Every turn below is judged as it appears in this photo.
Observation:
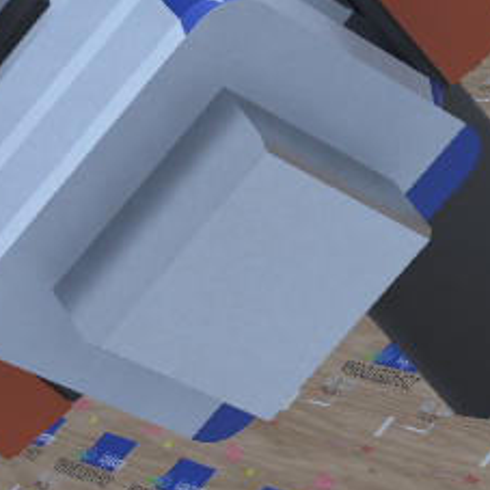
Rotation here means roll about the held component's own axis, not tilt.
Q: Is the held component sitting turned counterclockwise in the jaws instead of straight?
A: Yes
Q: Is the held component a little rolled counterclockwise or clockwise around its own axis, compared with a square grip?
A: Counterclockwise
